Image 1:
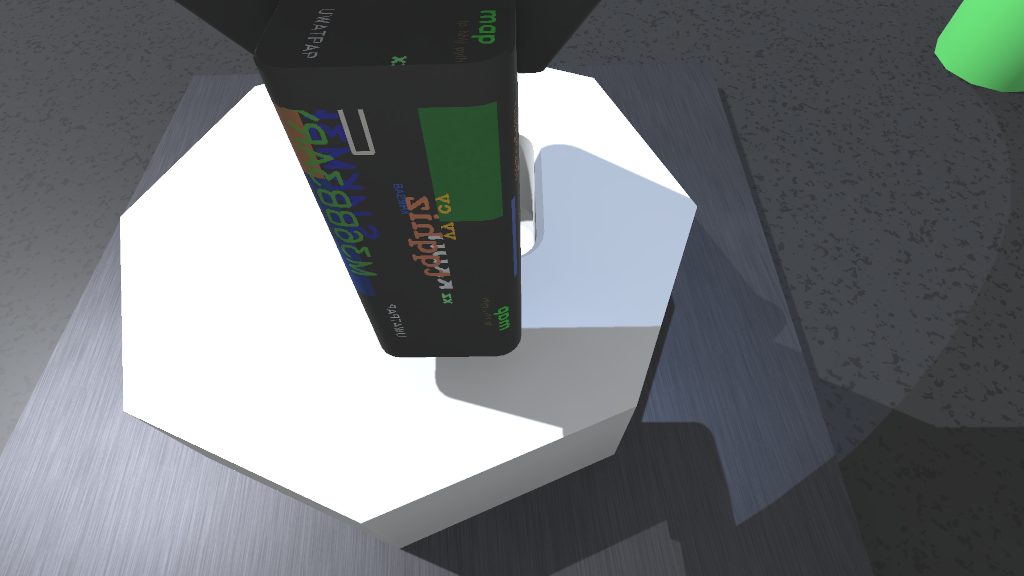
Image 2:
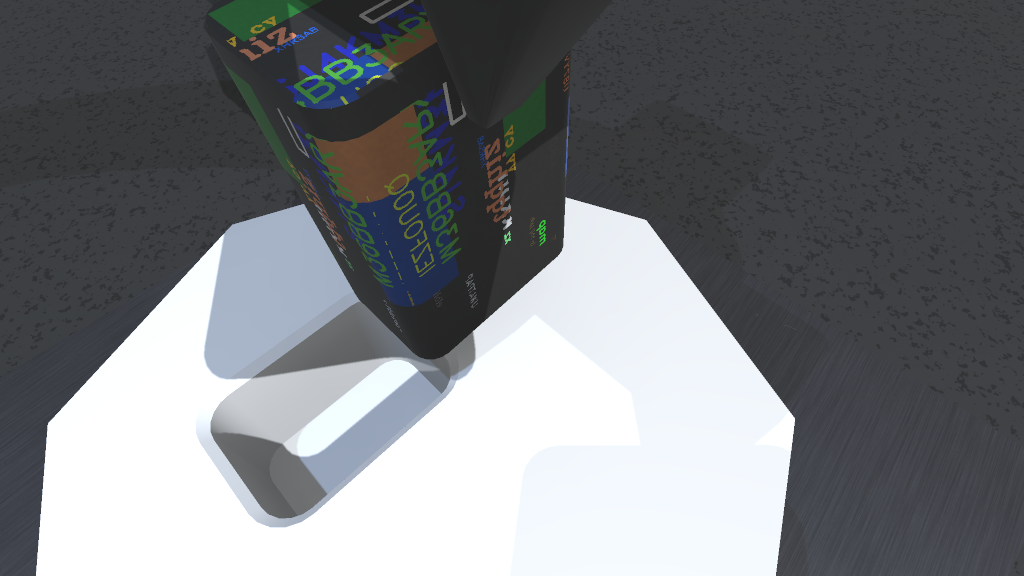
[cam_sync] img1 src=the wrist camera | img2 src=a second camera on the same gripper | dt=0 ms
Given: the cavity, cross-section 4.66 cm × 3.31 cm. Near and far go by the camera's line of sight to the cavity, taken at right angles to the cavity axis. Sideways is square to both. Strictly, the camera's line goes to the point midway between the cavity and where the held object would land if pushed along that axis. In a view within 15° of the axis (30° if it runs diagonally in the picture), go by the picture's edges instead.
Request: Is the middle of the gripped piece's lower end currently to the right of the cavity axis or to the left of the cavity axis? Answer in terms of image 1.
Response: left
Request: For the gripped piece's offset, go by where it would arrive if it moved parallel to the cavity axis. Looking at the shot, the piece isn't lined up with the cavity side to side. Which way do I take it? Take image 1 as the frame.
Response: Right
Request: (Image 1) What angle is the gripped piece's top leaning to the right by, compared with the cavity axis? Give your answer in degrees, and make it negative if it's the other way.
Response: 1
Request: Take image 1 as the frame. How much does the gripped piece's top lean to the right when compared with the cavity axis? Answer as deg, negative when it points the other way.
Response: 1
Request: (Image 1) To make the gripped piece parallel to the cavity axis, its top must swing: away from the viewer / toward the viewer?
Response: toward
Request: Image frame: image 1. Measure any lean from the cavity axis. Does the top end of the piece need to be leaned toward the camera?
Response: Yes
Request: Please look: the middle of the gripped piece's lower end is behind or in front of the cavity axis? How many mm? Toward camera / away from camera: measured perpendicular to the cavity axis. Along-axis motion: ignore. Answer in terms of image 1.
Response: in front, 36.3 mm
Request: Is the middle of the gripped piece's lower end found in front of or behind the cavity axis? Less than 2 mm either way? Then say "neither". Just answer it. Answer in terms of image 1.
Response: in front
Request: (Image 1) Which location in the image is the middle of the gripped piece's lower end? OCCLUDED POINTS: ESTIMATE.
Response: (455, 273)
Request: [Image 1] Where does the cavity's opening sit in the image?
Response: (474, 186)
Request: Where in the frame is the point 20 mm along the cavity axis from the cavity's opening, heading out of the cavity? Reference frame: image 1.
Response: (467, 128)
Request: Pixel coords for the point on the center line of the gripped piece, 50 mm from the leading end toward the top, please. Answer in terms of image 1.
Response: (416, 61)
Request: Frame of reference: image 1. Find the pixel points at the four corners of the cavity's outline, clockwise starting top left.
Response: (422, 129), (533, 127), (537, 252), (406, 255)
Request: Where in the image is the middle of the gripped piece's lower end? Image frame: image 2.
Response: (460, 265)
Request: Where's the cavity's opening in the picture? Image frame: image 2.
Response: (331, 391)
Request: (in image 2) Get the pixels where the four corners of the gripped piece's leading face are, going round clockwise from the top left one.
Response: (349, 287), (484, 183), (569, 244), (430, 367)
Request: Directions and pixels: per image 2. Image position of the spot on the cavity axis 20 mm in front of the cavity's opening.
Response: (299, 346)
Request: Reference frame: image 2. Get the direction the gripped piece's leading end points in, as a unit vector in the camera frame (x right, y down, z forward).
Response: [0.06, 0.53, 0.85]
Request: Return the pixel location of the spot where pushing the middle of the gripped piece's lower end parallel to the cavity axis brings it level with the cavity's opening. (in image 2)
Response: (465, 294)
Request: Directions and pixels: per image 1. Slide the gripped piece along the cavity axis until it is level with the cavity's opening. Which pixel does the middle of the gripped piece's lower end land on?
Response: (461, 300)
